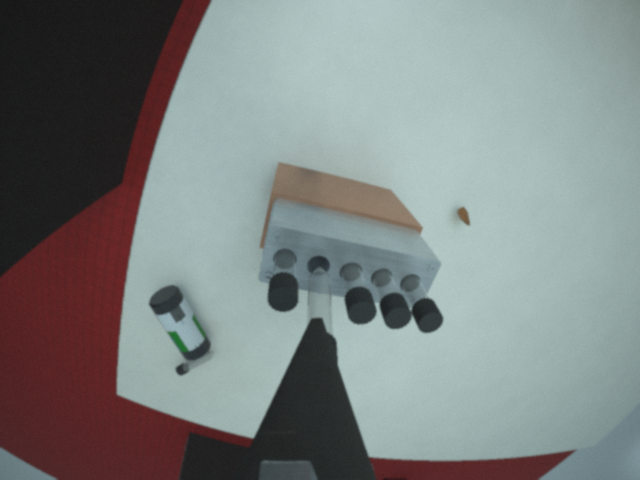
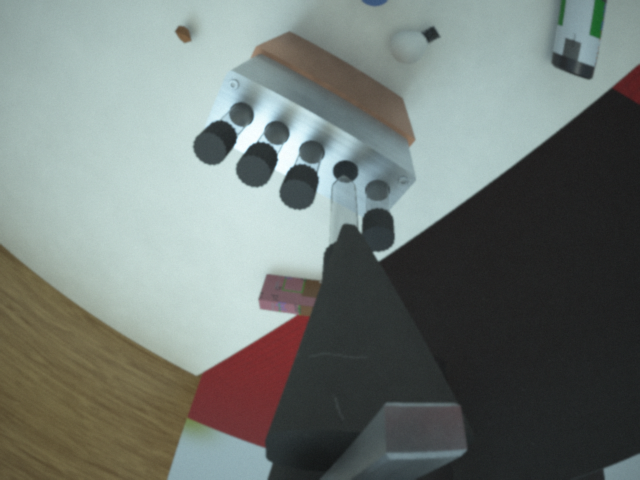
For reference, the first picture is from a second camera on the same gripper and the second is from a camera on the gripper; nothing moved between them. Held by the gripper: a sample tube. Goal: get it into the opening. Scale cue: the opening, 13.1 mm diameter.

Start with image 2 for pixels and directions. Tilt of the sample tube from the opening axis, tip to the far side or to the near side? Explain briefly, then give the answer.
If it were straight, the sample tube would be seen about 31° from end-on
It's seen about 29° from end-on
Its tail end leans 31 - 29 = 2° to the near side, so its tip points to the far side
So: Far side

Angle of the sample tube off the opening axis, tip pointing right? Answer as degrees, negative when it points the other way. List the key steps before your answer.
Tip at (343, 178)
30 mm back along its center line: (343, 213)
If it were straight, that would be at (338, 214)
The difference has a component of 5.4 px right
At about 2.43 px/mm, that's 5.4 / 2.43 = 2.2 mm
Its tail end leans asin(2.2 / 30) = 4° that way, so its tip points left
So: -4

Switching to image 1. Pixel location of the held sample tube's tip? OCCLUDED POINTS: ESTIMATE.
(319, 269)

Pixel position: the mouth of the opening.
(318, 265)

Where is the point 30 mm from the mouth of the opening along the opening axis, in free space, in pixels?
(322, 296)

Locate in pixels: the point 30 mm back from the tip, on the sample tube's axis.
(319, 303)

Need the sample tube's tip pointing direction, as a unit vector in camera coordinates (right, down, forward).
[0.00, -0.48, 0.88]

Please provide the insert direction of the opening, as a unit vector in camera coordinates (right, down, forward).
[-0.07, -0.44, 0.90]

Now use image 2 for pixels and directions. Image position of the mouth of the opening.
(345, 171)

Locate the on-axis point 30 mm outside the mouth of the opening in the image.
(340, 206)

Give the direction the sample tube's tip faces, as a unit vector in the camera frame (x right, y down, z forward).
[0.05, -0.64, 0.77]

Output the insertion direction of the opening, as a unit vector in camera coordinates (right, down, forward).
[0.13, -0.65, 0.75]

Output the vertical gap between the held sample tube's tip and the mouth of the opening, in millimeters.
5.2 mm

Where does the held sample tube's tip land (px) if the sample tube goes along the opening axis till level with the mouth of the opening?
(344, 172)

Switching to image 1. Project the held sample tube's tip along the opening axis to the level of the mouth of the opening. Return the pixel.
(319, 264)
